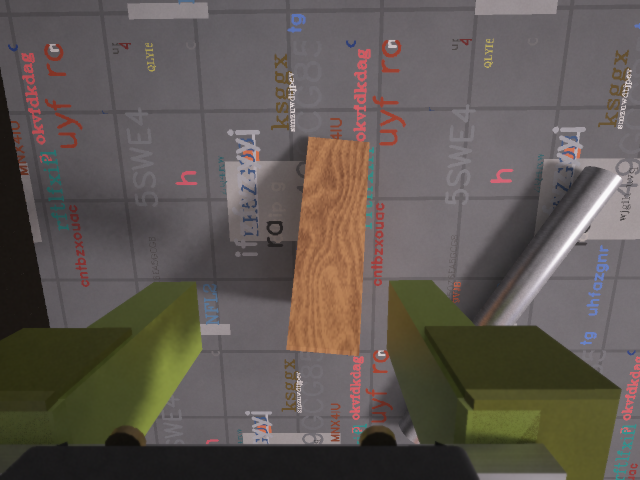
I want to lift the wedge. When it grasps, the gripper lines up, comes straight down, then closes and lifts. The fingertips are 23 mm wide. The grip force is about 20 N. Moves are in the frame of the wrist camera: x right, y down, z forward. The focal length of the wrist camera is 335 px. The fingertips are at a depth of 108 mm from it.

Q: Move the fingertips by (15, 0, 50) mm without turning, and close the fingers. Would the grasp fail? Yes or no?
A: No

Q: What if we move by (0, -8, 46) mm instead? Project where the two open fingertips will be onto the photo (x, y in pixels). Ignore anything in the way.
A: (236, 275) and (366, 274)

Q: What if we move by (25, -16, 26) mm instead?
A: (286, 261) and (437, 260)
